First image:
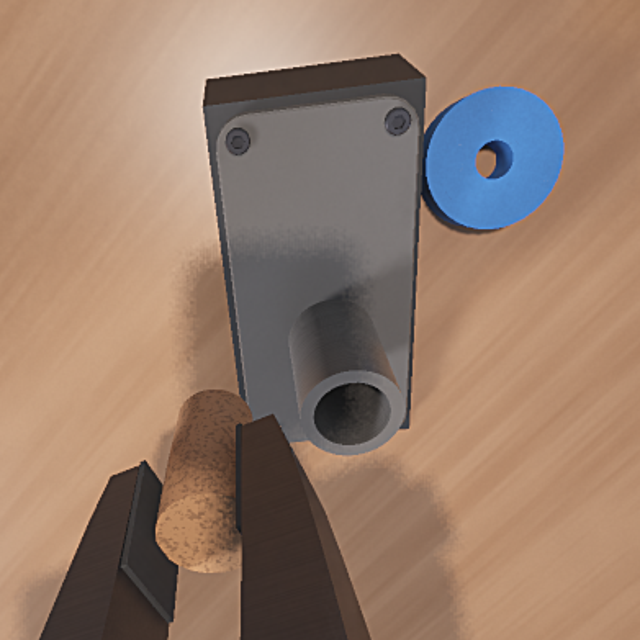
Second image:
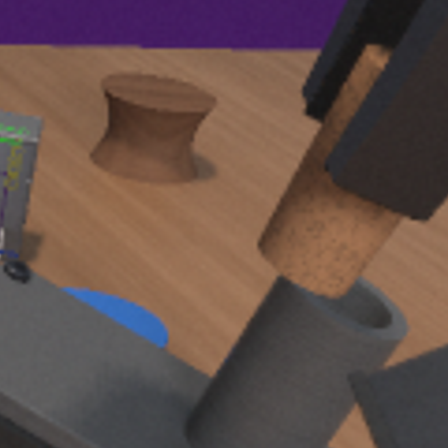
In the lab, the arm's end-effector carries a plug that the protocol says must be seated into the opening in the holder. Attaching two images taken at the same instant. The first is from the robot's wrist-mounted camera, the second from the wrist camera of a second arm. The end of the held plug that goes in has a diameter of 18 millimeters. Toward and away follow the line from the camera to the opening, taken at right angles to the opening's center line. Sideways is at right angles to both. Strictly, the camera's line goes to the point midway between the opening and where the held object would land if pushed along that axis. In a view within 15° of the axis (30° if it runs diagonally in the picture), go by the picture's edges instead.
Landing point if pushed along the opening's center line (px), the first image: (216, 388)
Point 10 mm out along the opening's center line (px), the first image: (359, 440)
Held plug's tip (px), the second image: (302, 265)
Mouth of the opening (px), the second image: (347, 296)

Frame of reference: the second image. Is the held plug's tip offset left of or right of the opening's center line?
Left

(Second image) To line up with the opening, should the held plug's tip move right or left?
Right
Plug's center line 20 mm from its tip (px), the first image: (212, 482)
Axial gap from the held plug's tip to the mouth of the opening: 13 mm
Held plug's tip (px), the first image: (215, 420)
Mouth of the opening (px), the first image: (352, 414)

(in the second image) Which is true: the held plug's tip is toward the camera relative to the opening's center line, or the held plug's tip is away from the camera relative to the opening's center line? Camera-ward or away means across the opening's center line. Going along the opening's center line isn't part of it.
Toward

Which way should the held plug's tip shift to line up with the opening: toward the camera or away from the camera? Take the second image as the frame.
Away
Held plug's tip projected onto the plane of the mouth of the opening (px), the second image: (262, 328)
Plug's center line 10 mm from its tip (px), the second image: (336, 213)
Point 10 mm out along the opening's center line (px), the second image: (377, 251)

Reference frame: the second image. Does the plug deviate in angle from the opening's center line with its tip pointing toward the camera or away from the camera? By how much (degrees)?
0 degrees

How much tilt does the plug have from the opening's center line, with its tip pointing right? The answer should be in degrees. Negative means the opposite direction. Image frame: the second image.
0

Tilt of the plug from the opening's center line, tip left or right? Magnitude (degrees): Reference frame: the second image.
0 degrees
